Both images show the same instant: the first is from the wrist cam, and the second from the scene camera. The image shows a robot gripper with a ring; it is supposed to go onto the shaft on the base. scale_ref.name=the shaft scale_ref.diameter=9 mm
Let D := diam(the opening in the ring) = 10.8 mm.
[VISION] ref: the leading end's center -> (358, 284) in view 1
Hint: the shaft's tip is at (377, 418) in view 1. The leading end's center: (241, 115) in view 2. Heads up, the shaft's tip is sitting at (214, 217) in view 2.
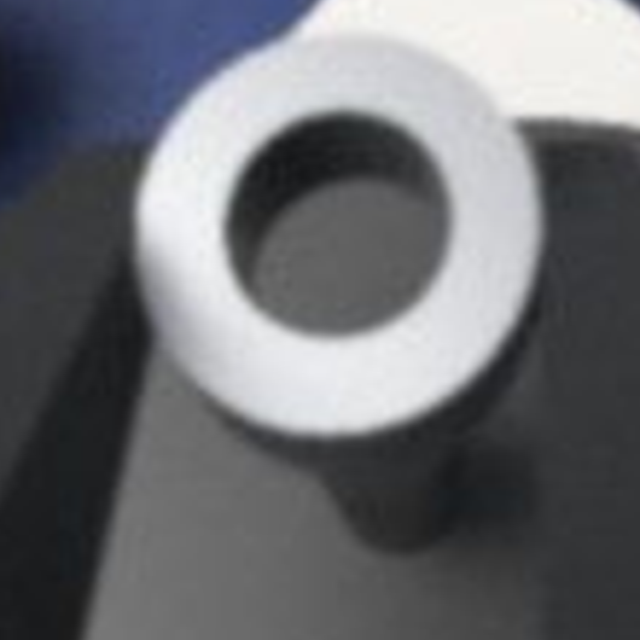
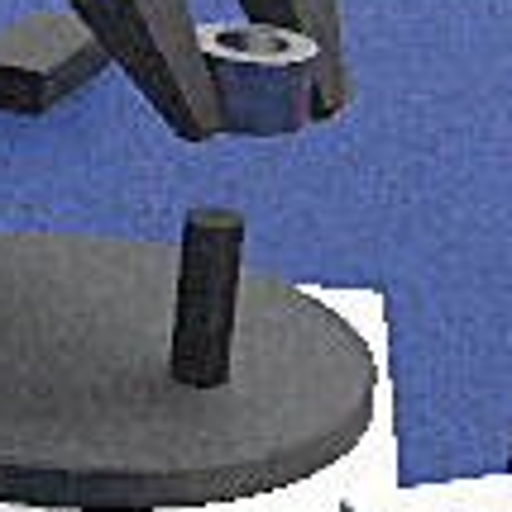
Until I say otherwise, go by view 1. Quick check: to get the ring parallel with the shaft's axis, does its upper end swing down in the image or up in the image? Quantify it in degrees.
2° down

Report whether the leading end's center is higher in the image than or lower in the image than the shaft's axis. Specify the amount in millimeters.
3.6 mm higher
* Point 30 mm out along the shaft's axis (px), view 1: (335, 299)
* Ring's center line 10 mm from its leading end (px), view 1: (339, 228)
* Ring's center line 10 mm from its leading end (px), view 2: (250, 49)
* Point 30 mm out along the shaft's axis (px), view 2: (234, 23)
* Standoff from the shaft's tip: 17.1 mm
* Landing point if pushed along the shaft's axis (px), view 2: (230, 224)
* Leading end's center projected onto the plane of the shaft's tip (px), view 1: (378, 353)

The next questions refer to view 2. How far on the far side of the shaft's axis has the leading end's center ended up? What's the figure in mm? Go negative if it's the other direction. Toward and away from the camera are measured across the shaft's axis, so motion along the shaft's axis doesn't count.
-2.7

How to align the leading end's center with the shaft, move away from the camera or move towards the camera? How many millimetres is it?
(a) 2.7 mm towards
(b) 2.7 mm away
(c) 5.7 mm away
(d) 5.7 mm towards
b

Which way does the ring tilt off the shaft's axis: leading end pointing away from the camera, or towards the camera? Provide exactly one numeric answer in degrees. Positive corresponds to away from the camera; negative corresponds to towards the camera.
1
